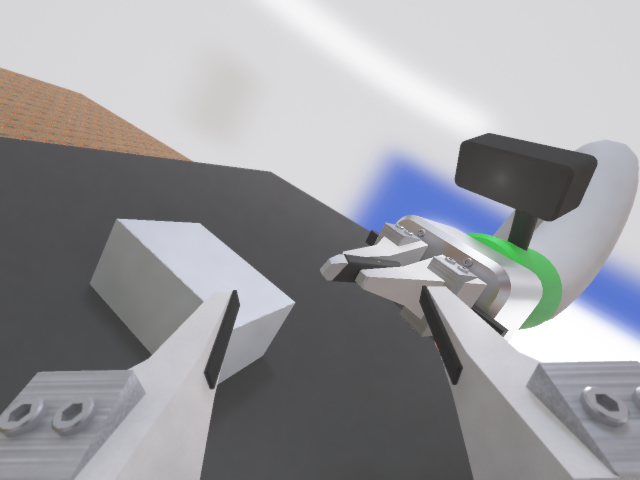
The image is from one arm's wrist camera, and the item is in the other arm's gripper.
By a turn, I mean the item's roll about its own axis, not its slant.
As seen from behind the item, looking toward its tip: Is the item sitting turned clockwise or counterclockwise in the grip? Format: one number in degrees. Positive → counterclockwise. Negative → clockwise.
19

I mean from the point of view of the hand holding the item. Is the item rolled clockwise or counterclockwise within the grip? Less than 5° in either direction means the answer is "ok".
counterclockwise
